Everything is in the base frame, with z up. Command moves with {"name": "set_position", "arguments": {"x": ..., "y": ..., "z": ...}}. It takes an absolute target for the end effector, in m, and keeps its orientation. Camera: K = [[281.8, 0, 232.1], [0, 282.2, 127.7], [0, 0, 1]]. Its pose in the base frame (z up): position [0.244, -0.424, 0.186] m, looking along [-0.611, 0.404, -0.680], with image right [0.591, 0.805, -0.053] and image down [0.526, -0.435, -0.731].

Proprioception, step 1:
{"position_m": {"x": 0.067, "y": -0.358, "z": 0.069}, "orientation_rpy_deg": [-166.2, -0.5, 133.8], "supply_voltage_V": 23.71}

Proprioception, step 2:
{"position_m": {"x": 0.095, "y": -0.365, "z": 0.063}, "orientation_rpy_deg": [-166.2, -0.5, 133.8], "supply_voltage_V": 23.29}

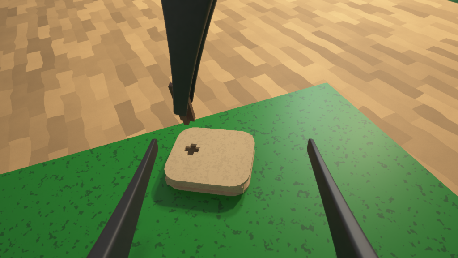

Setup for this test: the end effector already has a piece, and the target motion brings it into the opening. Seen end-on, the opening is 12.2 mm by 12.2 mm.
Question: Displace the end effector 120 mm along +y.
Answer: {"name": "set_position", "arguments": {"x": 0.095, "y": -0.245, "z": 0.063}}
